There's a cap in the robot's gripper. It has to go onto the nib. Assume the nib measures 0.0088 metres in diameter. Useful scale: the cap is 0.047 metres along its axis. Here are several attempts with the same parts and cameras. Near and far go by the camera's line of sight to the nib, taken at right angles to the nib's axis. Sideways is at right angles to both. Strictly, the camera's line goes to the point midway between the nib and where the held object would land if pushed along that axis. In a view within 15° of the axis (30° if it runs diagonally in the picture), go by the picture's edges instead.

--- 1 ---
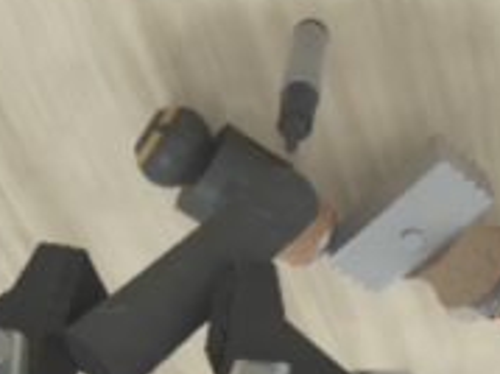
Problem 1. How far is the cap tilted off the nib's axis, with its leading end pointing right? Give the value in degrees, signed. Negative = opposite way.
30.5
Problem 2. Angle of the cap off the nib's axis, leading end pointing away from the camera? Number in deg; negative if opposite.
-8.6
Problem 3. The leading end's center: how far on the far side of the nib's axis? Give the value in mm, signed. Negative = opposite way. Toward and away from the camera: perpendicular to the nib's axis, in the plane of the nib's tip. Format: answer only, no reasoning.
-1.0

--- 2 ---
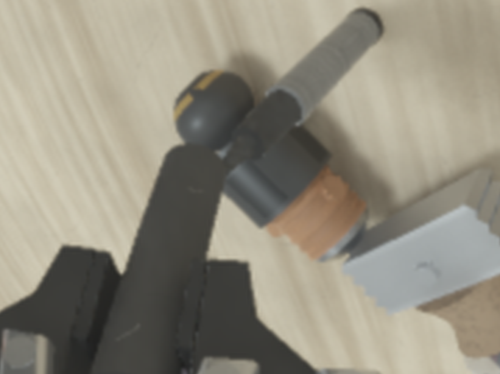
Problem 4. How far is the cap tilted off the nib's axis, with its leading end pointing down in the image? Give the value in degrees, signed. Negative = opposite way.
-19.2
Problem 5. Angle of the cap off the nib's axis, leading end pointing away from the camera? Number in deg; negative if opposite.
15.2
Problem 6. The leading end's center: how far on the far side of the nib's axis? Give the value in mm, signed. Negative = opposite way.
0.9

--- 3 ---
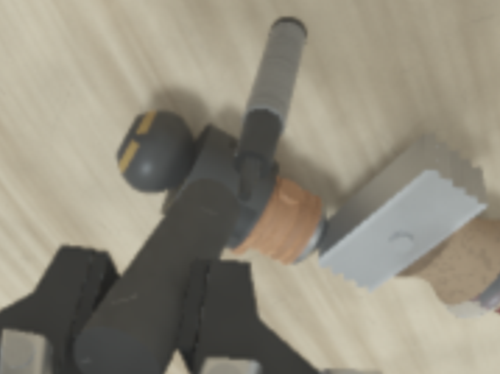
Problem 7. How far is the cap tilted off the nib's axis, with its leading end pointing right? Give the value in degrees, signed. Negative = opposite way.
6.3
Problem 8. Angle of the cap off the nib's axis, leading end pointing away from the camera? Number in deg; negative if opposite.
17.1

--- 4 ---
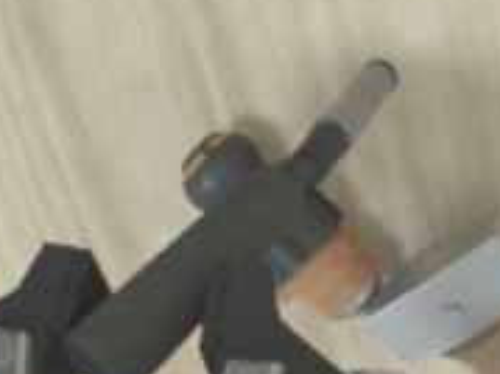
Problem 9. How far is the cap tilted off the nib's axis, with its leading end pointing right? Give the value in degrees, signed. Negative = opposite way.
4.6
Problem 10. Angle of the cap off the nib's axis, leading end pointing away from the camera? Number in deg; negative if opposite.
-9.9

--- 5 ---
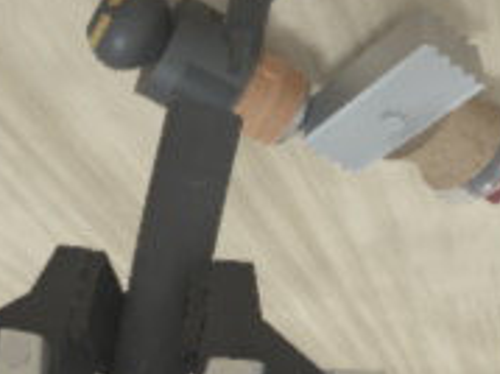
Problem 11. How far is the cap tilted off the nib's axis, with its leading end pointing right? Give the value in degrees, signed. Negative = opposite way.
0.8
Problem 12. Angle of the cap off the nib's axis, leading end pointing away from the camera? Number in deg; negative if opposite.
-34.1
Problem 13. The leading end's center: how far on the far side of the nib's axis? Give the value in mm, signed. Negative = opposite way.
-2.1

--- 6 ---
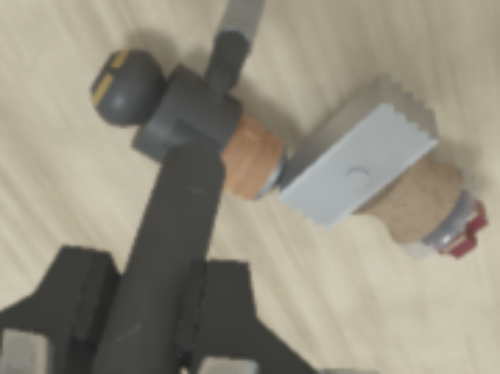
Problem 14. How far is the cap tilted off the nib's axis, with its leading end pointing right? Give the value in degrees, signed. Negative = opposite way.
-0.1
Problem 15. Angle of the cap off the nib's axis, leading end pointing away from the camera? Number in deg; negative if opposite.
-0.1

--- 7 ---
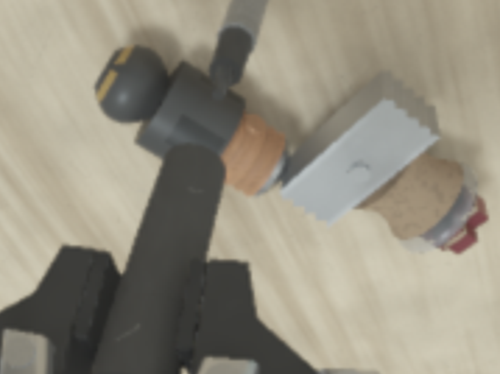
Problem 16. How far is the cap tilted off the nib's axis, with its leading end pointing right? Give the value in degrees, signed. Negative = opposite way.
0.0
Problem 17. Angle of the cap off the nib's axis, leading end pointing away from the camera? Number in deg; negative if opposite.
0.0
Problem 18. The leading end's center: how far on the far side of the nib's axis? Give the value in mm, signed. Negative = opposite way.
0.0

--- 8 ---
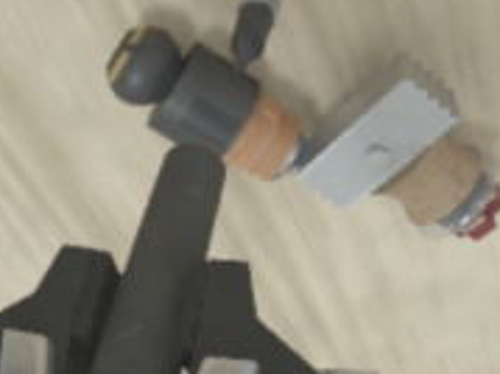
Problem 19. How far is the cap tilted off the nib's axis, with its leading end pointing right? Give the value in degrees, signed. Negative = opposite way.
0.0
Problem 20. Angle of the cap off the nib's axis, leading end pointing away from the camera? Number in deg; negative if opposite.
0.0
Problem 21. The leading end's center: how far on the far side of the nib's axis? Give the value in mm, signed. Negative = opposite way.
8.5
